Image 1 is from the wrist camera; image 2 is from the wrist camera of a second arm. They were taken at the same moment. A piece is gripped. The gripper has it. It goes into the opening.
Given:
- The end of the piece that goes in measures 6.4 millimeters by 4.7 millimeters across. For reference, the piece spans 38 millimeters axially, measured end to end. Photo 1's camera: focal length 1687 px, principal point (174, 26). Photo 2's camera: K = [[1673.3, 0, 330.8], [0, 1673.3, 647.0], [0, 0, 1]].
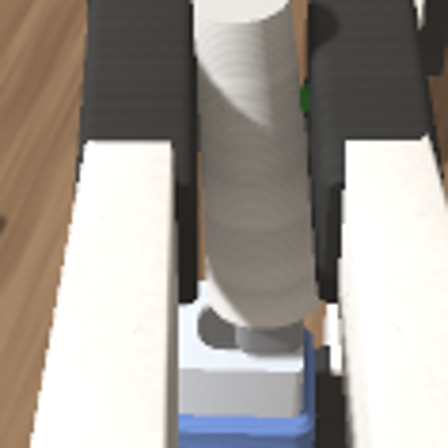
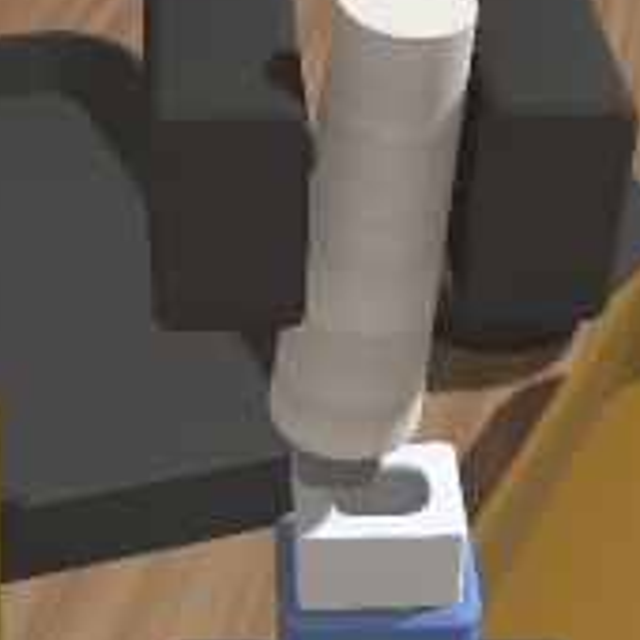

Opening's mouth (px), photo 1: (238, 325)
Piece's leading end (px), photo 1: (270, 337)
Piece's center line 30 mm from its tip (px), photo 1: (247, 76)
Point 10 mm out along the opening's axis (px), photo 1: (240, 255)
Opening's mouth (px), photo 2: (377, 489)
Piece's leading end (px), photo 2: (335, 466)
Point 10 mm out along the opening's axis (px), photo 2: (380, 378)
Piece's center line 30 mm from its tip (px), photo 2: (389, 120)
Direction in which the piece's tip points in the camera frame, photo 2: [-0.11, 0.61, 0.79]
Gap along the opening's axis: 0.7 mm
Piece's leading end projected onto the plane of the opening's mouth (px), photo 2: (335, 473)
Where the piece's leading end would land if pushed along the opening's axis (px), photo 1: (270, 342)

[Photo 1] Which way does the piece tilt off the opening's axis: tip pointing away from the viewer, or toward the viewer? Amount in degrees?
Toward, 7 degrees

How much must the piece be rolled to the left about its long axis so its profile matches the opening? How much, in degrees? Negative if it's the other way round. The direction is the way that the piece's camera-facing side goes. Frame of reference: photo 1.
2

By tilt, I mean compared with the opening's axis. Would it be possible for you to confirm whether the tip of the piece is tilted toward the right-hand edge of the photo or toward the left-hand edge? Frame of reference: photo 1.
It is tilted toward the right-hand edge.

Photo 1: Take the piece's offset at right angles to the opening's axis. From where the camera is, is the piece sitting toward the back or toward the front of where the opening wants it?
front

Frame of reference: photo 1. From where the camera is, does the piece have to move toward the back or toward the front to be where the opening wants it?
back

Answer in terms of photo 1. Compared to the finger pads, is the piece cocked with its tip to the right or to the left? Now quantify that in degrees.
Right, 4 degrees

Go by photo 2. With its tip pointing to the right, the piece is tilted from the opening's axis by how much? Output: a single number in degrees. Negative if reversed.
-6
